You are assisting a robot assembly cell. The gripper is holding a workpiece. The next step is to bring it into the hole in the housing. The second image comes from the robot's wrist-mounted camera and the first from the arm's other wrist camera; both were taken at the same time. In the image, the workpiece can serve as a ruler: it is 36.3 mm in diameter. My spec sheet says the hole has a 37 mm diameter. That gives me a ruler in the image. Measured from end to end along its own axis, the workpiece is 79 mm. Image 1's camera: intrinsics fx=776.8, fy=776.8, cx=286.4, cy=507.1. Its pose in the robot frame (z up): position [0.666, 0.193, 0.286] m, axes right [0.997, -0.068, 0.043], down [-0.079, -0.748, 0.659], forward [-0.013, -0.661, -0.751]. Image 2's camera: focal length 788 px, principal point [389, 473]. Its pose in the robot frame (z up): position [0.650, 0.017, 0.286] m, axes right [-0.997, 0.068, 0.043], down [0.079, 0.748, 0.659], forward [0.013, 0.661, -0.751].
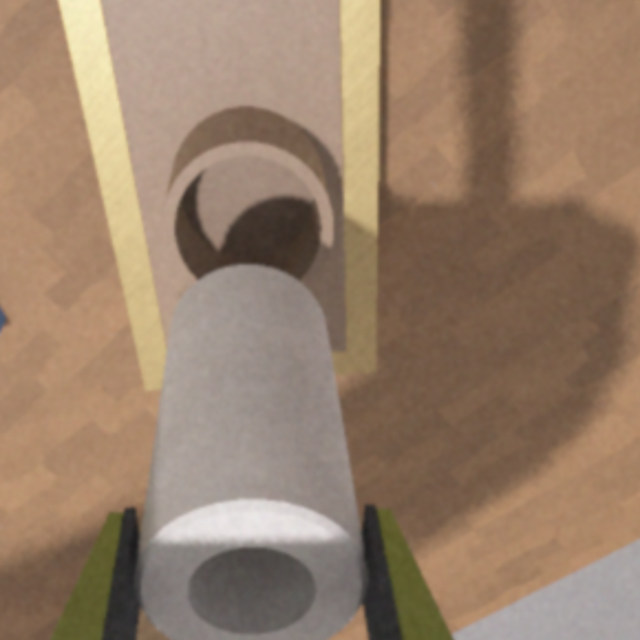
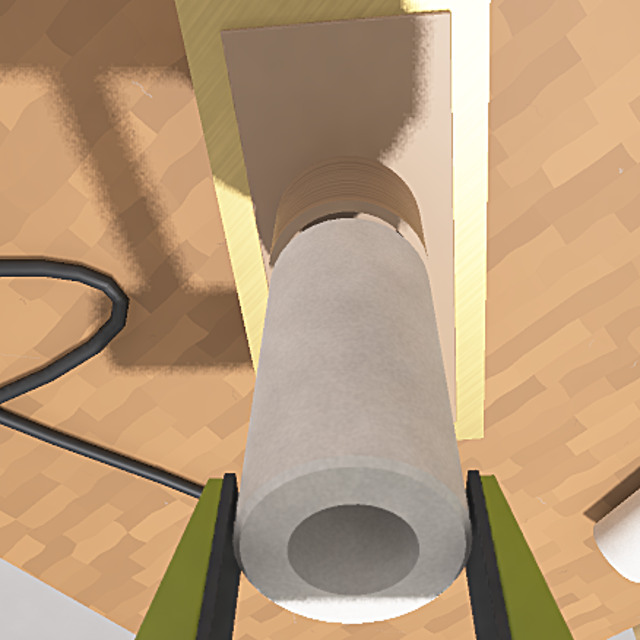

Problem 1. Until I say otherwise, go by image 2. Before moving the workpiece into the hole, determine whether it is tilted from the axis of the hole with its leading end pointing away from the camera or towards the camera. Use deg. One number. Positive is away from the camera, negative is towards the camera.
0

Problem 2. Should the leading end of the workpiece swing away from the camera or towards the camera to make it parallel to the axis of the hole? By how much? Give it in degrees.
0 deg

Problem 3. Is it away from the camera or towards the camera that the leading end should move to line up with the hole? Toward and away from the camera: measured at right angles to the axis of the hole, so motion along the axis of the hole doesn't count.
away

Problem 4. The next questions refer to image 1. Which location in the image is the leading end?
[248, 339]

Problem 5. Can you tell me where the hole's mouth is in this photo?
[248, 232]

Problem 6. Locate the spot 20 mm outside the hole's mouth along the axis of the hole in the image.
[248, 266]

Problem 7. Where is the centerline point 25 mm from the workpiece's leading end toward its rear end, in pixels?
[249, 399]

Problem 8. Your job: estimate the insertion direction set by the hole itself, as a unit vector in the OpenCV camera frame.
[-0.04, -0.66, 0.75]

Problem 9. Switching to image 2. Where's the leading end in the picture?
[350, 295]

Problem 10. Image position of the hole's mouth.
[349, 279]

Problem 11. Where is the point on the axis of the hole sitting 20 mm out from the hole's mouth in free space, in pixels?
[349, 317]

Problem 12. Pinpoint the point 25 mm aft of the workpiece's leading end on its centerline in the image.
[351, 356]

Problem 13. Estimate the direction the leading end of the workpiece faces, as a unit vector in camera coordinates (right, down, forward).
[-0.04, -0.66, 0.75]

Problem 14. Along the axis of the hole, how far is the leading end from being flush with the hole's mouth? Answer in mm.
32 mm

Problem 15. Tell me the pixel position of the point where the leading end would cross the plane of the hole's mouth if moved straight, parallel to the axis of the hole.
[349, 234]

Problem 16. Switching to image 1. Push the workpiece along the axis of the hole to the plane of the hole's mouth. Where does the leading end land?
[248, 279]

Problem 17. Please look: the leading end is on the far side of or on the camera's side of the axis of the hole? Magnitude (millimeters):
12 mm to the far side

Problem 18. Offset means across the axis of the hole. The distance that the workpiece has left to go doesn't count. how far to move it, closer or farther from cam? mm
closer, 12 mm
